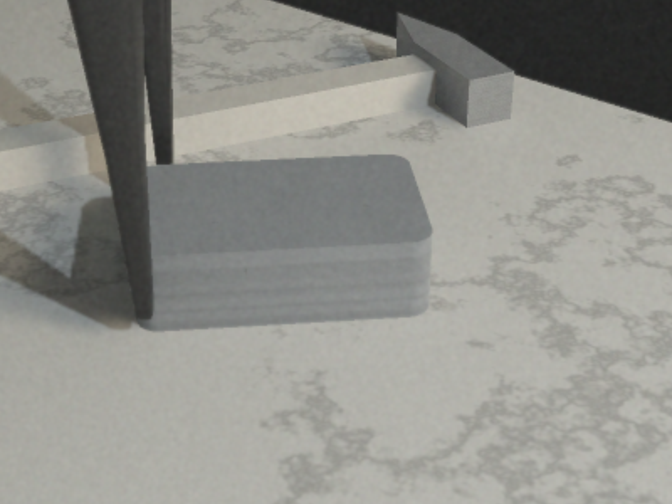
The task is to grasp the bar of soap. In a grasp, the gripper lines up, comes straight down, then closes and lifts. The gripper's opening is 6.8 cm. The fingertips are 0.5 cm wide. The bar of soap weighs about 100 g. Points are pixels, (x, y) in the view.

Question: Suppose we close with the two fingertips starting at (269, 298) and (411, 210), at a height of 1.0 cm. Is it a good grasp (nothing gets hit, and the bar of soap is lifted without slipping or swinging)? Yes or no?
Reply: No
